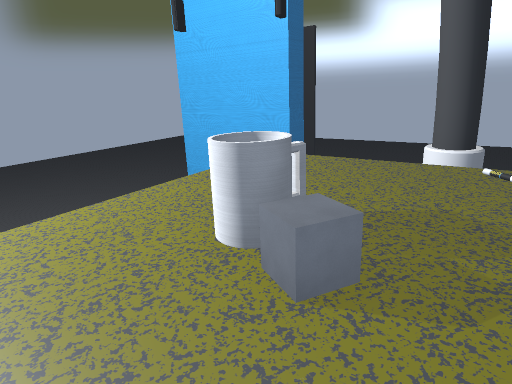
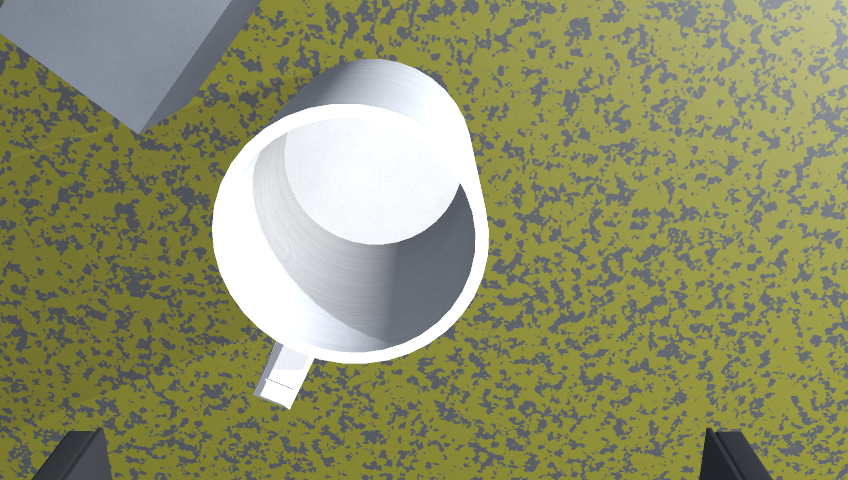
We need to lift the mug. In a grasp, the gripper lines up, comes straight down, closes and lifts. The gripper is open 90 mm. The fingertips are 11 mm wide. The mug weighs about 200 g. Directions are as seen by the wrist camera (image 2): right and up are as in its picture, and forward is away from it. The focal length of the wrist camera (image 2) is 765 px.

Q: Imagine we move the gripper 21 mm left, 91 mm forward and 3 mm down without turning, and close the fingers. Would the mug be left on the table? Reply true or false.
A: true

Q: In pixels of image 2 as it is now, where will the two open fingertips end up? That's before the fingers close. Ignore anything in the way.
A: (167, 373) and (500, 373)

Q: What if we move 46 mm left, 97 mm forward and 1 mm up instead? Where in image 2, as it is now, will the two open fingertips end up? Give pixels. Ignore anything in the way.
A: (89, 355) and (411, 355)

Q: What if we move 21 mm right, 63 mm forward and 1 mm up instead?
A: (309, 377) and (694, 377)

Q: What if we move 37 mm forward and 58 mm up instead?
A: (184, 117) and (634, 116)

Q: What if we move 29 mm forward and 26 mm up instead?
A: (171, 276) and (645, 275)

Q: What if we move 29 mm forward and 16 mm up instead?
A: (172, 329) and (645, 329)
